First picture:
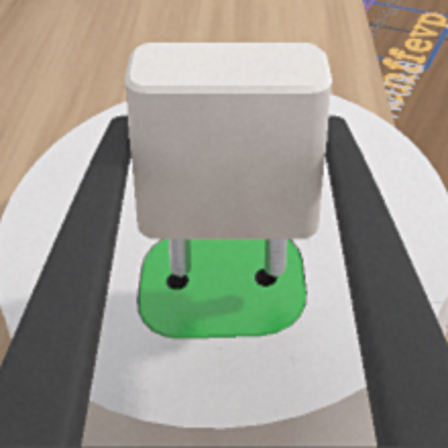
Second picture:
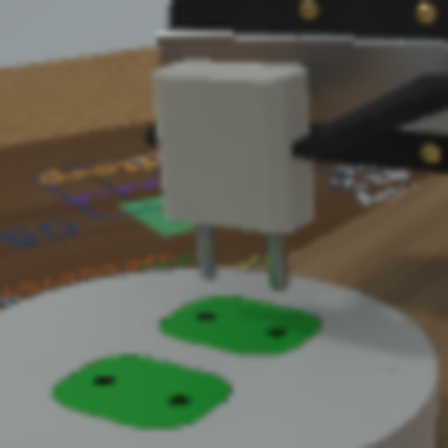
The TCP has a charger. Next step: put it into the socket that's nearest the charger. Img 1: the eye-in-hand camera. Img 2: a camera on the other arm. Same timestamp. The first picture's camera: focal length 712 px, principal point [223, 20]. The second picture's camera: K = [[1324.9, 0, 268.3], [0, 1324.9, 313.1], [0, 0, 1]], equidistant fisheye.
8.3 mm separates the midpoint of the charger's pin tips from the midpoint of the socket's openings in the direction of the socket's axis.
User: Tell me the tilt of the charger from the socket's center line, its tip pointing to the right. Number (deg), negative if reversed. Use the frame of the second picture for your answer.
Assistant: 2.8

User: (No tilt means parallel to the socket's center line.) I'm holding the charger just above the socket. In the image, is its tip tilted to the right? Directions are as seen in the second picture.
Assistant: Yes

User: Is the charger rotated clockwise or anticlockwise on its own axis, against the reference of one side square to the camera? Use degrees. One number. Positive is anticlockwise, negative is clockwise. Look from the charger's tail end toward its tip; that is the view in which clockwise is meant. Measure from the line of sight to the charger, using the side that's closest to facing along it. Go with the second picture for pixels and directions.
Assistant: -33.2

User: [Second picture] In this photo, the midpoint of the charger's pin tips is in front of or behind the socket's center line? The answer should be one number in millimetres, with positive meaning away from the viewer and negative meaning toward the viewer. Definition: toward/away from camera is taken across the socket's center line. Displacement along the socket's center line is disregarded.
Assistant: 4.8

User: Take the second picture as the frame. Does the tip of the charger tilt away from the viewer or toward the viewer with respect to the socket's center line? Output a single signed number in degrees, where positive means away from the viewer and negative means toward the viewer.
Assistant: -1.8

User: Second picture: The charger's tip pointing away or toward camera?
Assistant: toward
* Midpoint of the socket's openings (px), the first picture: [221, 279]
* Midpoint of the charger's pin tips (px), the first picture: [227, 268]
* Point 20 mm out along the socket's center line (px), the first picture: [215, 210]
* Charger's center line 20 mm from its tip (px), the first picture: [227, 195]
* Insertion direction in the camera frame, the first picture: [0.06, 0.87, 0.49]
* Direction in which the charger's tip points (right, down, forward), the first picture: [0.00, 0.87, 0.49]
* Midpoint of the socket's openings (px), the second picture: [240, 324]
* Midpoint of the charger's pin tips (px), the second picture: [243, 282]
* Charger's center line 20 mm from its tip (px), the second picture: [237, 199]
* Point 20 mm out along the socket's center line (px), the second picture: [238, 242]
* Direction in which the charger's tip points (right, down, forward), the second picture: [0.06, 0.93, 0.36]
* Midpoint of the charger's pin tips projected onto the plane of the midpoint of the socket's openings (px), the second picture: [244, 316]
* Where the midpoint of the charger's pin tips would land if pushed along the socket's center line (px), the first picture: [230, 296]
